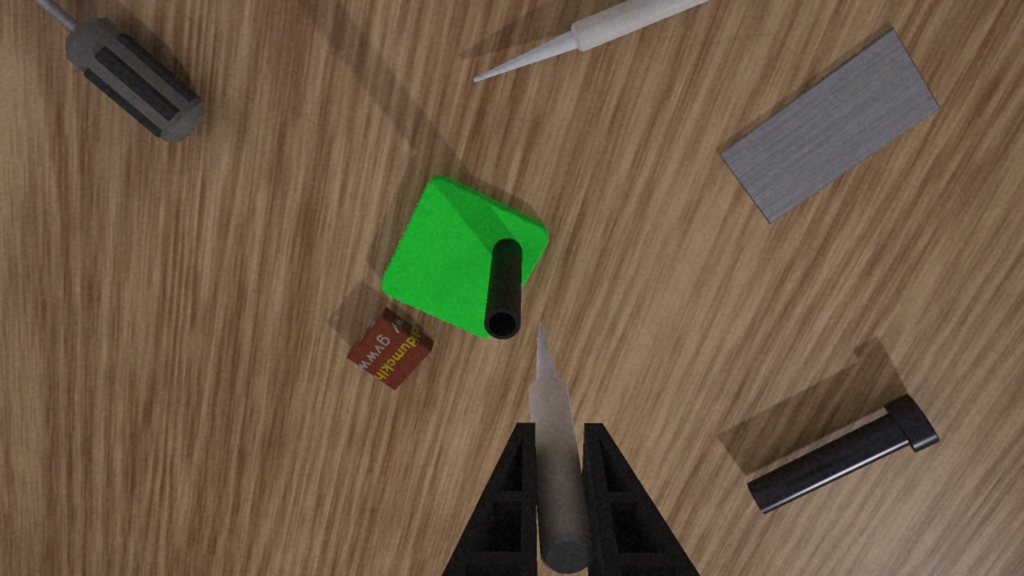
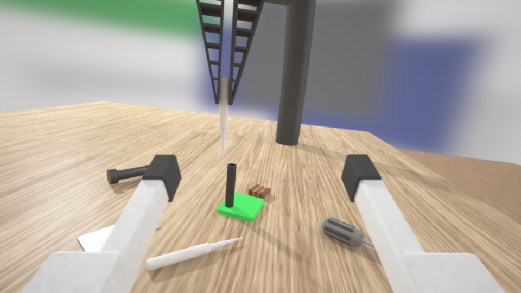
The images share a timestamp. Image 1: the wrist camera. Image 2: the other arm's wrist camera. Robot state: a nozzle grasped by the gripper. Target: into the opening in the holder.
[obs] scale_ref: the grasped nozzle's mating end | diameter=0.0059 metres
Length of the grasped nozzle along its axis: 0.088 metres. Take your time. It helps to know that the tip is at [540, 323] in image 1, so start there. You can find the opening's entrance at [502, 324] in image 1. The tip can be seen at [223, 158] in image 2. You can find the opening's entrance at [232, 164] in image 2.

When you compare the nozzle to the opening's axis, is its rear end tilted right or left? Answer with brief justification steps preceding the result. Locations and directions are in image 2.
Tip at [223, 158]
50 mm back along its center line: [223, 113]
If it were straight, that would be at [225, 113]
The difference has a component of 1.8 px left
At about 0.96 px/mm, that's 1.8 / 0.96 = 1.9 mm
Its rear end leans asin(1.9 / 50) = 2° that way, so its tip points right
So: left

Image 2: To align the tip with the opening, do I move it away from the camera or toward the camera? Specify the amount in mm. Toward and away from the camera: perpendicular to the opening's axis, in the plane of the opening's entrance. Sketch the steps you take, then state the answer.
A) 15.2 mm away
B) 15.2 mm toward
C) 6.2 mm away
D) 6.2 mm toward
Image 2: tip at [223, 158], opening at [232, 164]
Image 1: tip at [540, 323], opening at [502, 324]
Let g be the gap along the axis, d the offset away from image 2's camera, and s the offset to the right in image 2
s ≈ -10.5 mm
In image 2 it looks 6.9 mm out along the axis: 0.94 g + 0.35 d + 0.01 s = 6.9
In image 1 it looks -0.9 mm out along the axis: 0.48 g + 0.88 d + 0.01 s = -0.9
Solving: g = 9.8 mm, d = -6.2 mm
So: C

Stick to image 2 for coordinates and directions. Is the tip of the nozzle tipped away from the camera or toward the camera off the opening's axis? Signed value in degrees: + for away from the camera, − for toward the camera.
2

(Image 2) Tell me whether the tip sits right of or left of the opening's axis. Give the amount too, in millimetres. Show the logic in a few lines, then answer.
Tip at [223, 158], opening at [232, 164]
Gap along the axis ≈ 9.8 mm
Pushed straight in, it lands at [222, 166]
Its miss has a component of 9.2 px left
Scale that way ≈ 0.88 px/mm
Offset = 9.2 / 0.88 = 10.5 mm
So: left, 10.5 mm

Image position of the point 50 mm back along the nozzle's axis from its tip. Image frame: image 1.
[552, 428]

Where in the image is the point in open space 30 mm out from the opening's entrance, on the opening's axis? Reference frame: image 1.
[498, 380]

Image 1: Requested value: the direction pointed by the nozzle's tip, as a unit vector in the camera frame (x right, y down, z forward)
[-0.02, -0.40, 0.91]

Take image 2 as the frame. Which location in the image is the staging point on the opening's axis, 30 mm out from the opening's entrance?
[233, 139]

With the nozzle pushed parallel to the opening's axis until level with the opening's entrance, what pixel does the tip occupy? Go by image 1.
[539, 307]

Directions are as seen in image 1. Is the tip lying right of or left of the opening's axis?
right

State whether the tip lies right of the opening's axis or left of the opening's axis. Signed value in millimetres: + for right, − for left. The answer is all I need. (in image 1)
10.8
